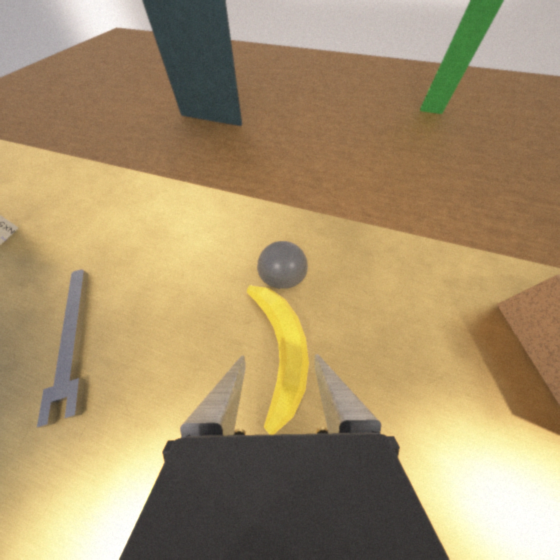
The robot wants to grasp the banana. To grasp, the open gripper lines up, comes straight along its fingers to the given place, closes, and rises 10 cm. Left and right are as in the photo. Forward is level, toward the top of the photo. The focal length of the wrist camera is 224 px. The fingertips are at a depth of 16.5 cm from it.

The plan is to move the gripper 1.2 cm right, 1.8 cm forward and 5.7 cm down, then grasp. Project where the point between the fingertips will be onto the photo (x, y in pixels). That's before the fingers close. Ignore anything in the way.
(291, 353)

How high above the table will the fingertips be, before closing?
1.2 cm

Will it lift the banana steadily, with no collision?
Yes

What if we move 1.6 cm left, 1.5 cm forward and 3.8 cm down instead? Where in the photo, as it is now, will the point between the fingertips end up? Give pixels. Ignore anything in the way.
(262, 352)

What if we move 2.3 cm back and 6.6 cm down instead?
(280, 399)
